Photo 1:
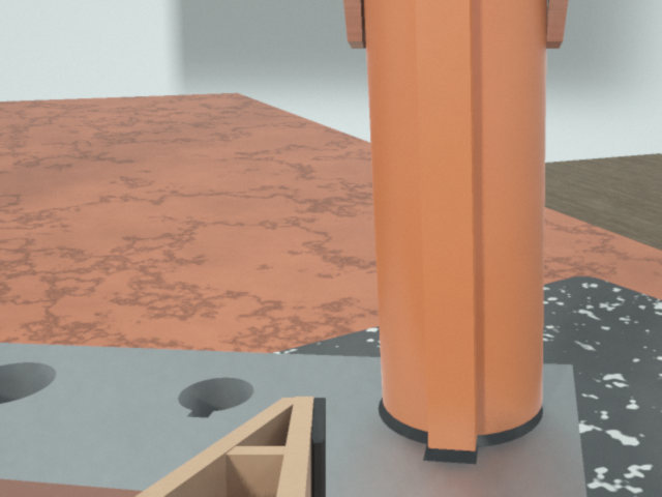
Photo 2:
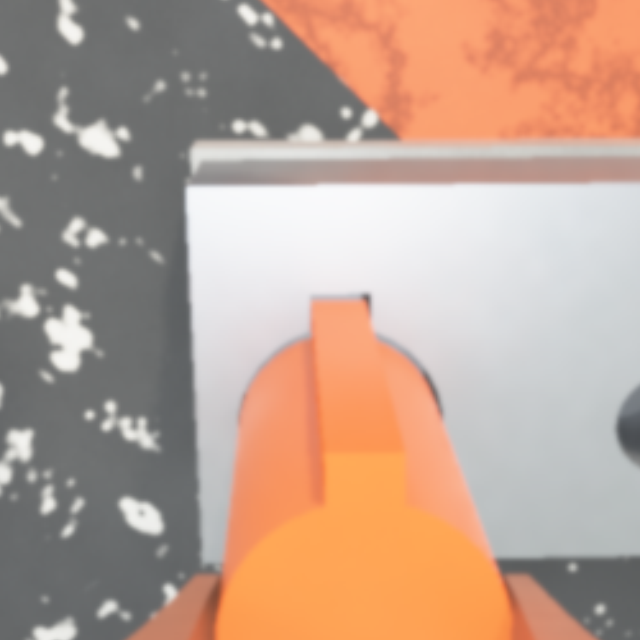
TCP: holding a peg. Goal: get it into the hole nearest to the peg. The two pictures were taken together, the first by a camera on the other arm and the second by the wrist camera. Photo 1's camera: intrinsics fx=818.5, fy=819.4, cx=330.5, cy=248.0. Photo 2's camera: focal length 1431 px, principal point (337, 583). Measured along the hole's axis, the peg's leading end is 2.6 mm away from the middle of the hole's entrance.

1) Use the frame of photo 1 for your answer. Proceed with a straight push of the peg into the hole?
Yes. It's lined up and straight, so slide it straight in.
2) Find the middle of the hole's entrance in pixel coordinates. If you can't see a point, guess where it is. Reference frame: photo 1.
(459, 406)
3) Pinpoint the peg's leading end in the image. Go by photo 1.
(461, 396)
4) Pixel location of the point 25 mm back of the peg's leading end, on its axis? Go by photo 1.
(459, 294)
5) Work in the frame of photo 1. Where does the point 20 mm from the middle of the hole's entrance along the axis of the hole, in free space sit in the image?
(457, 326)
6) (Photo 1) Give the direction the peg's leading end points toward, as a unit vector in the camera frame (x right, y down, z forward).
[0.06, 0.96, 0.27]
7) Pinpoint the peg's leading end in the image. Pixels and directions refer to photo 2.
(338, 432)
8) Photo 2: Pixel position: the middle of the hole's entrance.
(340, 428)
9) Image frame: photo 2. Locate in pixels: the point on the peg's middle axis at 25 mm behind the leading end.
(344, 474)
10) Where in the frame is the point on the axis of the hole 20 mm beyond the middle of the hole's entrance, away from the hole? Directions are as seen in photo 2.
(345, 460)
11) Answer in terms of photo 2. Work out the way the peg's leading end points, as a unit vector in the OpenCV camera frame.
[-0.03, -0.38, 0.93]
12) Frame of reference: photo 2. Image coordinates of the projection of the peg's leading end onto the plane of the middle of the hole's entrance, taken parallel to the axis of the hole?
(338, 429)
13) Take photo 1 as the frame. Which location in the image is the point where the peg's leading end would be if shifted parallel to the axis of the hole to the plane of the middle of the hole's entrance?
(461, 406)
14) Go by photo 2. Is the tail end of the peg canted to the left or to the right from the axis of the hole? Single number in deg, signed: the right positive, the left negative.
-0.1
